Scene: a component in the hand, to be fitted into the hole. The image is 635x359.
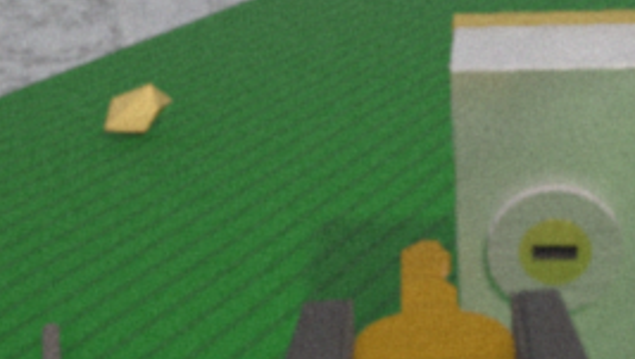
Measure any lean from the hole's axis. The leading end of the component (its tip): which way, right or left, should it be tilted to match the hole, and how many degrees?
Right, 4°

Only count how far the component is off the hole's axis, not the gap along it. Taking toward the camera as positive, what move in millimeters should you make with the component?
-21.4 mm

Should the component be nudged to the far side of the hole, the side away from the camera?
Yes

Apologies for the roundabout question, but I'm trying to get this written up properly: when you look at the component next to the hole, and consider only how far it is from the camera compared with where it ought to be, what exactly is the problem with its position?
It's too close to the camera

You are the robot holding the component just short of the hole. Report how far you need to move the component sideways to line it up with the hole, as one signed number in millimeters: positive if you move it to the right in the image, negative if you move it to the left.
+21.6 mm

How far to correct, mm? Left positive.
-21.6 mm

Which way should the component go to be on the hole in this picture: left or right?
right
